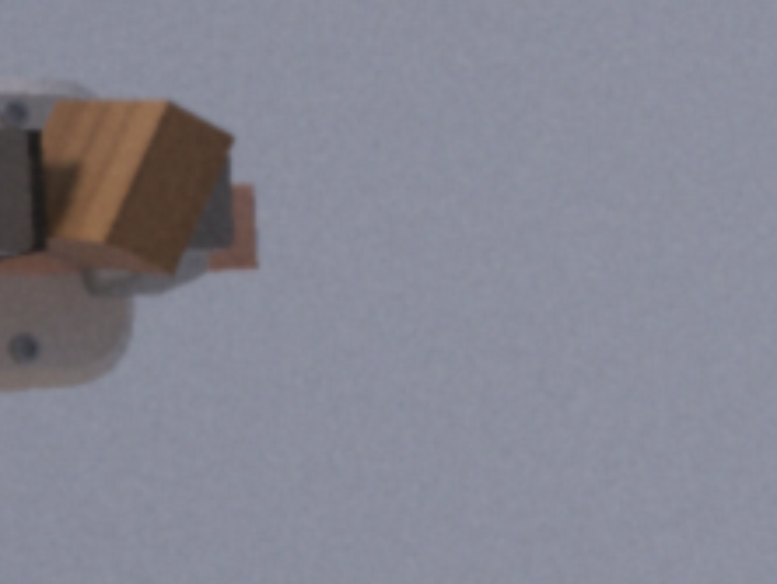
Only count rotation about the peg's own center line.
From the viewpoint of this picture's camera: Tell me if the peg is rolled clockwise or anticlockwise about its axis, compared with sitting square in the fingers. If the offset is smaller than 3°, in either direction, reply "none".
clockwise
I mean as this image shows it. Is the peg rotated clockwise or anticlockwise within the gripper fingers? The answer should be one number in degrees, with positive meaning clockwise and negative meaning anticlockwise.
26
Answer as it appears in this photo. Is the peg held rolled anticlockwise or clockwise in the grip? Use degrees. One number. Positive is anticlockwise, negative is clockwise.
-26
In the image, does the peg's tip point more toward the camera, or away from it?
toward
